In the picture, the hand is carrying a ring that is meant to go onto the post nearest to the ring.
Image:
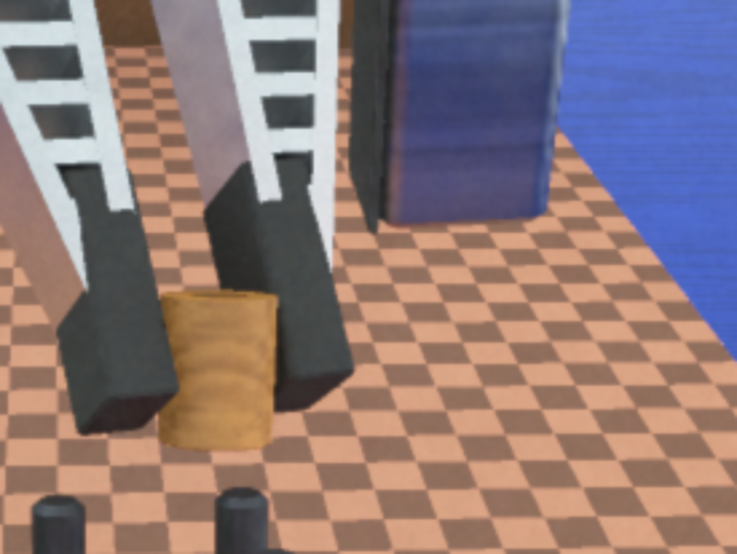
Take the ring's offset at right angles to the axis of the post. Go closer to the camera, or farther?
Closer.

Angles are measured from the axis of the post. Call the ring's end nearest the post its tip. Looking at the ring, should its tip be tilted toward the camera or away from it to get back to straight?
away

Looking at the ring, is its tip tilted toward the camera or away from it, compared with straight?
toward

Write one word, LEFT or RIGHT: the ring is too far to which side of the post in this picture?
LEFT
